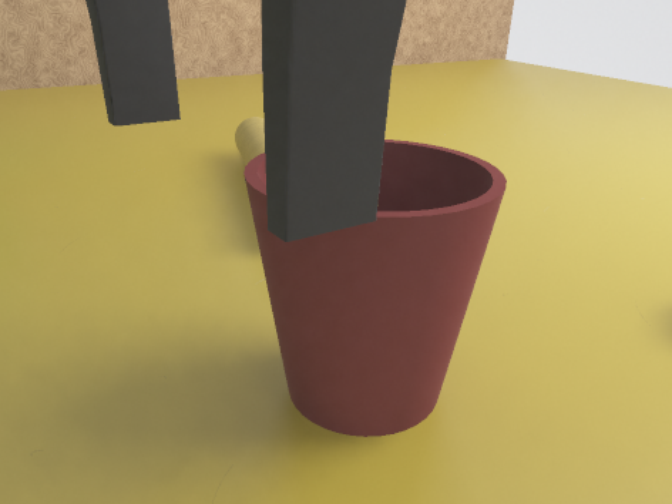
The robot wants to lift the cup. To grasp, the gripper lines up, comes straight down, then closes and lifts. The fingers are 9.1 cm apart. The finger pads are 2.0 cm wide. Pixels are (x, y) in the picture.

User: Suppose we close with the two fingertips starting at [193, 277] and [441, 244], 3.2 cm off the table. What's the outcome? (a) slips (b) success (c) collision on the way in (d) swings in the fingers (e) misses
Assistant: a
